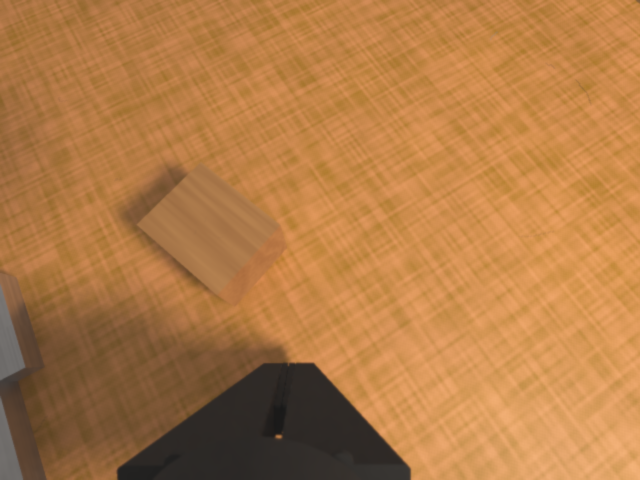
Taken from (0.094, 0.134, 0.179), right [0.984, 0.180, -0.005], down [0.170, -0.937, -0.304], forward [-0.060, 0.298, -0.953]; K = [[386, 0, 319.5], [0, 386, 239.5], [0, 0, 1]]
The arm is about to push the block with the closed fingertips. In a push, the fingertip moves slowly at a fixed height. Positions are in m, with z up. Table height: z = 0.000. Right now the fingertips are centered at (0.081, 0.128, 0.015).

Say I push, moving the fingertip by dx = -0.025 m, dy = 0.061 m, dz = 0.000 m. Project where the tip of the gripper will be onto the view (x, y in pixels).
(263, 223)

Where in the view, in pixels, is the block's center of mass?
(218, 237)

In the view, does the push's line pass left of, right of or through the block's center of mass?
Right of it

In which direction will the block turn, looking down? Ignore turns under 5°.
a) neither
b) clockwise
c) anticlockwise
c

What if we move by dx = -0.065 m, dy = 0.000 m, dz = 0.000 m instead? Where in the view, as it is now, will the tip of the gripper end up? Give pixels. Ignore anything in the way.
(134, 344)
